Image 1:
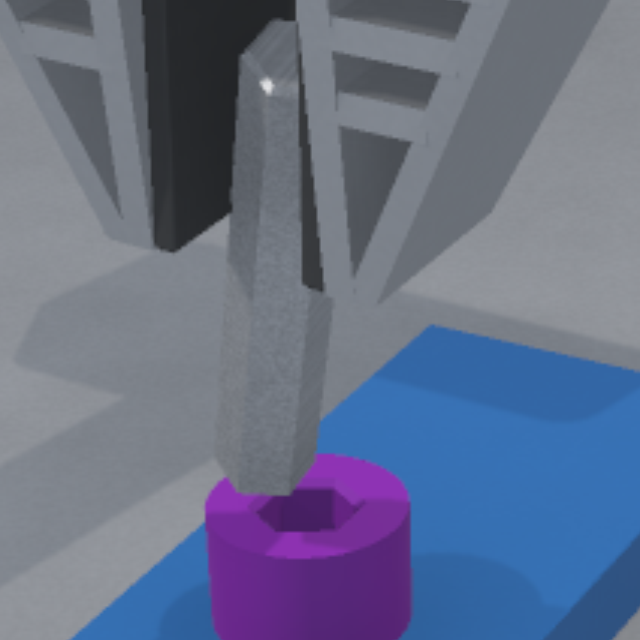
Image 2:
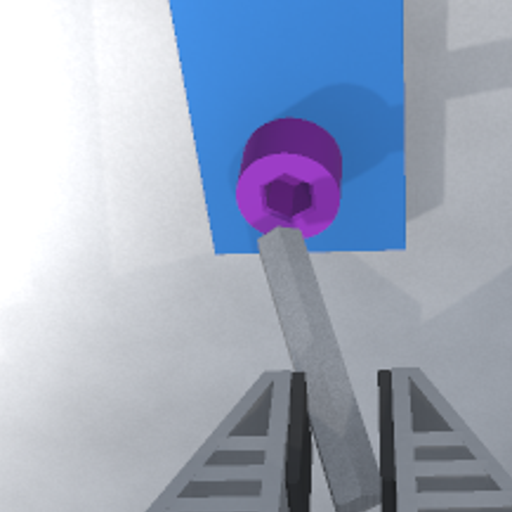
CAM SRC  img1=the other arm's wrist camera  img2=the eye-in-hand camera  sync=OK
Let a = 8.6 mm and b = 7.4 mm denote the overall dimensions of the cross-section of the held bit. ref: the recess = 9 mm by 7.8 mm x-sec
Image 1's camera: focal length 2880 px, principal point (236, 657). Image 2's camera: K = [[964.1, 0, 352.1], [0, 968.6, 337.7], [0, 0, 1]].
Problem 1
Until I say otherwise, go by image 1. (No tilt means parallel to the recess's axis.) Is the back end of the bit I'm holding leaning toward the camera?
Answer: Yes.
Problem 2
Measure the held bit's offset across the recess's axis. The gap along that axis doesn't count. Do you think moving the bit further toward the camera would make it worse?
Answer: Yes
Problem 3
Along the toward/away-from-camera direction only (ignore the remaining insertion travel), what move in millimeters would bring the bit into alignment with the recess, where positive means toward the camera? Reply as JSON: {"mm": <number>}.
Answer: {"mm": -3}
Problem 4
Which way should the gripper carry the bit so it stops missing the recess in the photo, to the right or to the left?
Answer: It should carry it to the right.
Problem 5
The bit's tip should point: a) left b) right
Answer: b
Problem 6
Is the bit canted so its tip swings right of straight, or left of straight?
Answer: Left
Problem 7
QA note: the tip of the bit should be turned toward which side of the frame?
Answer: Right
